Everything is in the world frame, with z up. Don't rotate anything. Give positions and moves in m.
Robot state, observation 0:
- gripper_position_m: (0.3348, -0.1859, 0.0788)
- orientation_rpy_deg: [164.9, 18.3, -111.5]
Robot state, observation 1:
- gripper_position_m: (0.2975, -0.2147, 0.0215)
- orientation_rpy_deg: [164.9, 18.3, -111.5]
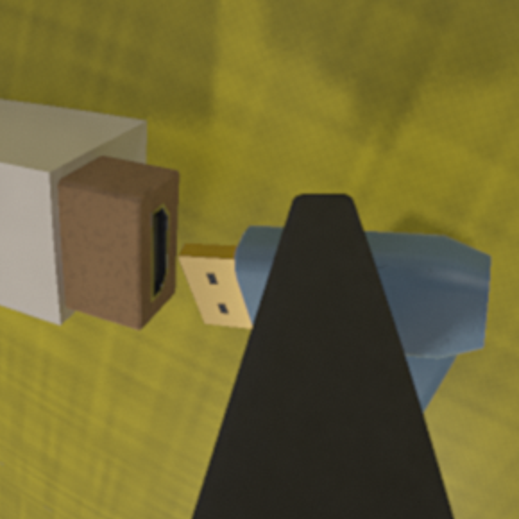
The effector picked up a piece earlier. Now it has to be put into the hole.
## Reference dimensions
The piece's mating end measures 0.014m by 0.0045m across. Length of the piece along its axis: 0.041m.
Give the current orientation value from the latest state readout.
[164.9, 18.3, -111.5]
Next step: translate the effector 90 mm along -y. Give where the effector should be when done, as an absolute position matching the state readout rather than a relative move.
(0.2975, -0.3047, 0.0215)
